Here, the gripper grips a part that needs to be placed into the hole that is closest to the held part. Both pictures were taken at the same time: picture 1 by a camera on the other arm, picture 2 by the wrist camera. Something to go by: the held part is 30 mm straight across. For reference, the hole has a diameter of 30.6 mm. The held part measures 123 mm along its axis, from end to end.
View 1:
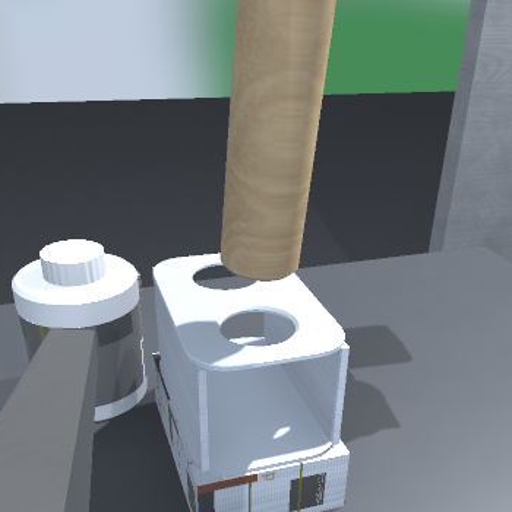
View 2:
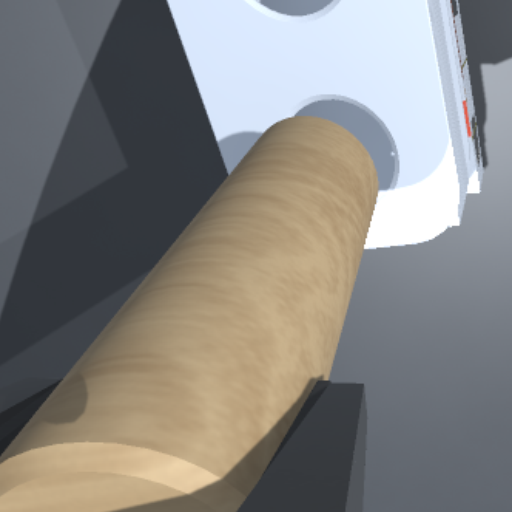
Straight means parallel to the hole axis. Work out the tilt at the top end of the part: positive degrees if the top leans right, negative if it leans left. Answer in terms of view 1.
+4°
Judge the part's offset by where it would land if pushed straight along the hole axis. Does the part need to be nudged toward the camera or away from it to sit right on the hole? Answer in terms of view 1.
Toward it
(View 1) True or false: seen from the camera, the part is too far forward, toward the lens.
False
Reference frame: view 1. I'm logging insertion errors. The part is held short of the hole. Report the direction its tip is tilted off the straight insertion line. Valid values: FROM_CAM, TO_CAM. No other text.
FROM_CAM
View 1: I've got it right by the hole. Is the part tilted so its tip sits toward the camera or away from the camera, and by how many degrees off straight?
Tip away from the camera, 3°
